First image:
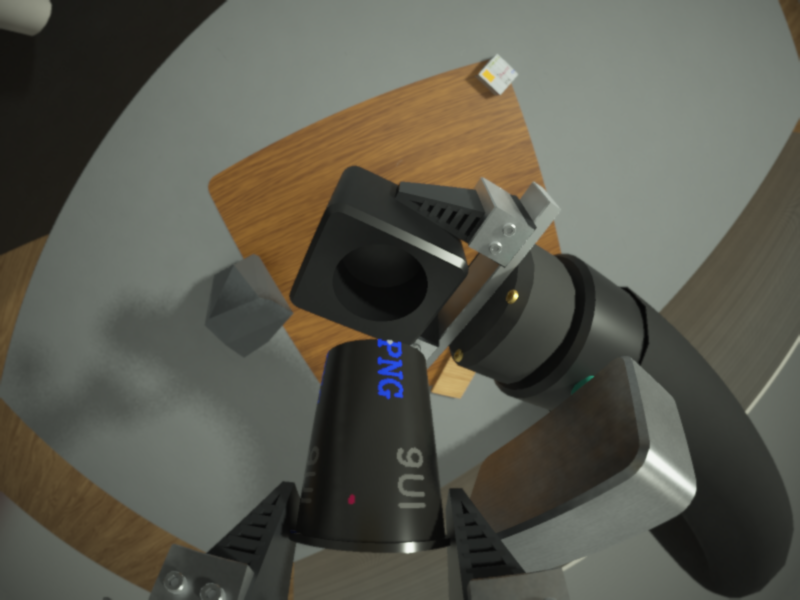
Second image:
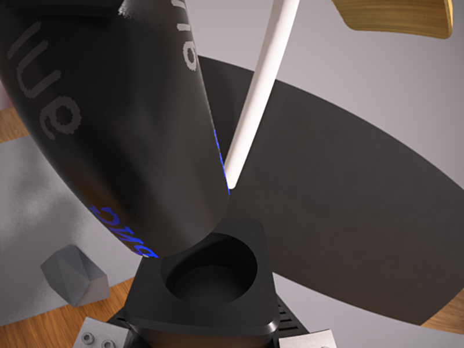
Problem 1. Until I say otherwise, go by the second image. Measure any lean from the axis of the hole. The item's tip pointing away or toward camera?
away
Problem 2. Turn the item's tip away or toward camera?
toward
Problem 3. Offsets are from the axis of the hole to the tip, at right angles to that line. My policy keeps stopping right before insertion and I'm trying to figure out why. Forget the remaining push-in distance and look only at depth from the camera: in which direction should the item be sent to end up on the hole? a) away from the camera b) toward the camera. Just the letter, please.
a
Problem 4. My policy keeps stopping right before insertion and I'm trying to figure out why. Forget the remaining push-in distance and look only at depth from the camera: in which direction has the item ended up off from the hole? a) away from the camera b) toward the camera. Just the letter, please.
b
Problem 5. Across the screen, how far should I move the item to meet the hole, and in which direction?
7.6 mm to the right
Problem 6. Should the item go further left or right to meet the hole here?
right
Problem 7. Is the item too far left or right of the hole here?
left
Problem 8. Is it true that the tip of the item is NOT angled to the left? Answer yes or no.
yes
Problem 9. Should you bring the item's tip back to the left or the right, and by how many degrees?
The left, 17°
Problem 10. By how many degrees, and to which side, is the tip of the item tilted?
17° to the right
